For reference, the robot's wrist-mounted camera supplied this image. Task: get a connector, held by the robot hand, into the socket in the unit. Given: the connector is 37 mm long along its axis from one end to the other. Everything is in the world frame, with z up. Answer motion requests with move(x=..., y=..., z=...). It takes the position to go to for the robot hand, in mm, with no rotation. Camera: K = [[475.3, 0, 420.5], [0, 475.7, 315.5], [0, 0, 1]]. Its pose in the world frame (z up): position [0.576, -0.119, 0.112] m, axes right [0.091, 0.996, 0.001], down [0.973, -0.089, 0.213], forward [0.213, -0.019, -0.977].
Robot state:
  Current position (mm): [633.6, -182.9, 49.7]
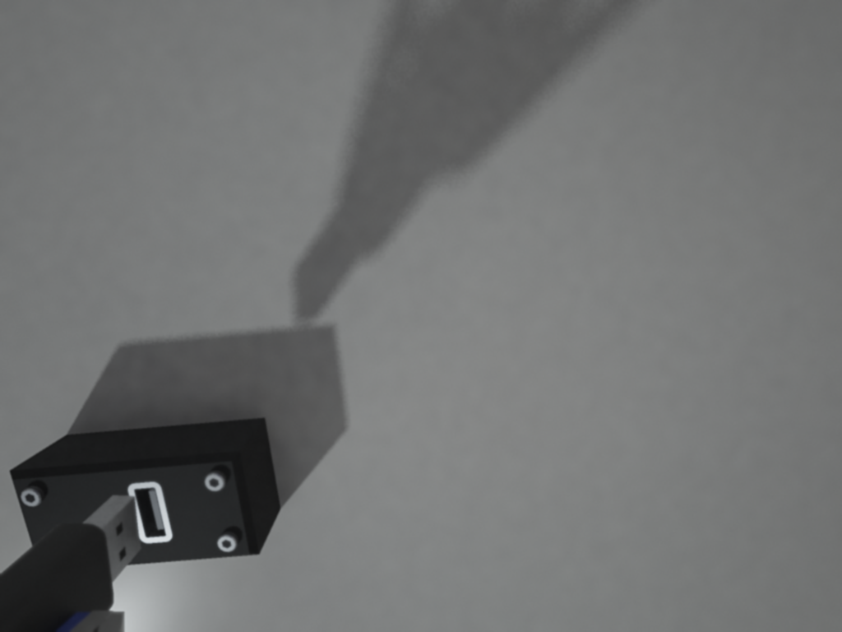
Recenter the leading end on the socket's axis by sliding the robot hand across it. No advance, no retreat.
move(x=638.3, y=-184.8, z=49.7)
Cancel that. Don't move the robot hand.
move(x=633.6, y=-182.9, z=49.7)
